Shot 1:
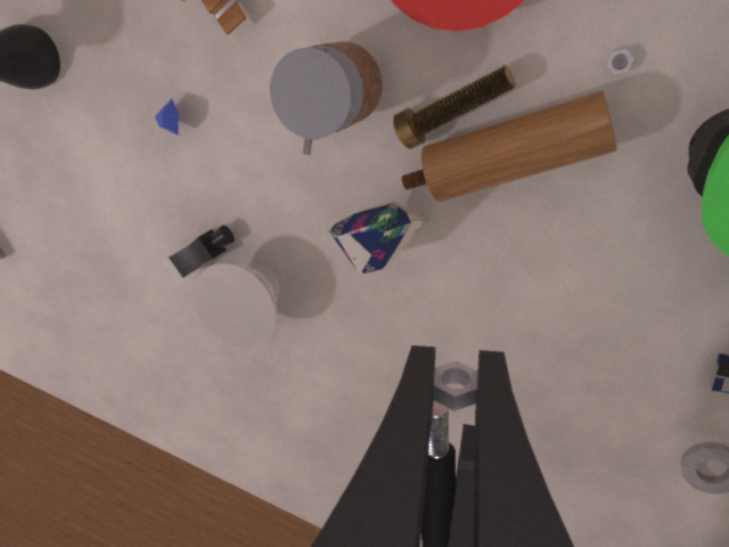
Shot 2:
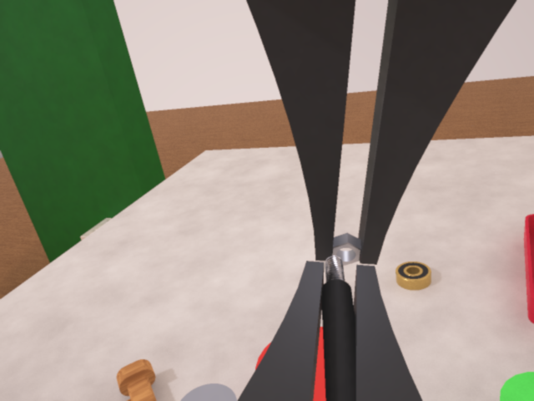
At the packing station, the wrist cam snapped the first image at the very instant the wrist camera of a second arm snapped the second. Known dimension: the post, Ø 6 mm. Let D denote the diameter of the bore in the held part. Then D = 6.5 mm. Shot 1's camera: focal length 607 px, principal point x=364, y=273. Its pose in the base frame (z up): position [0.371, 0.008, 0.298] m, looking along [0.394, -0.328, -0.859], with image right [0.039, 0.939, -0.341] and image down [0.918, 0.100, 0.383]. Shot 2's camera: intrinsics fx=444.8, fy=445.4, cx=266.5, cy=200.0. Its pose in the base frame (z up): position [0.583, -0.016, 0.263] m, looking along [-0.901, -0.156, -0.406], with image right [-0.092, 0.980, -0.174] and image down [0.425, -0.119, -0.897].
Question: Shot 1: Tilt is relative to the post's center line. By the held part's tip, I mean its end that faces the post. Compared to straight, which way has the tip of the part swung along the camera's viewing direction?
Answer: Away from the camera

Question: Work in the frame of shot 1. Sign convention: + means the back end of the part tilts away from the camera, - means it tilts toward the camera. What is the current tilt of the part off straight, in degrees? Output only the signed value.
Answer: -8

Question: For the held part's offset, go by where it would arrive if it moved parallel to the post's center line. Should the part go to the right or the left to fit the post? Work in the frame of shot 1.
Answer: It should go to the left.
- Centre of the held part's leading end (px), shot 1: x=454, y=393
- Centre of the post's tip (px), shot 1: x=436, y=408
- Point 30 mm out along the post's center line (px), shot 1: x=433, y=299
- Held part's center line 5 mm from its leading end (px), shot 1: x=455, y=378
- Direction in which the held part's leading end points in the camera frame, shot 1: [0.05, 0.81, 0.59]
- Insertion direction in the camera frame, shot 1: [0.07, 0.88, 0.47]
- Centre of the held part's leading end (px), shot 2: x=346, y=254
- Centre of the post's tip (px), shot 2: x=333, y=262
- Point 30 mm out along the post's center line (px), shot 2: x=329, y=214
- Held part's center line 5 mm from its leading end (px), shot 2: x=345, y=244
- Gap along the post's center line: 4.6 mm
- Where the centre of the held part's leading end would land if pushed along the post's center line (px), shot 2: x=347, y=263
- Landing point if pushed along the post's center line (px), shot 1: x=454, y=409
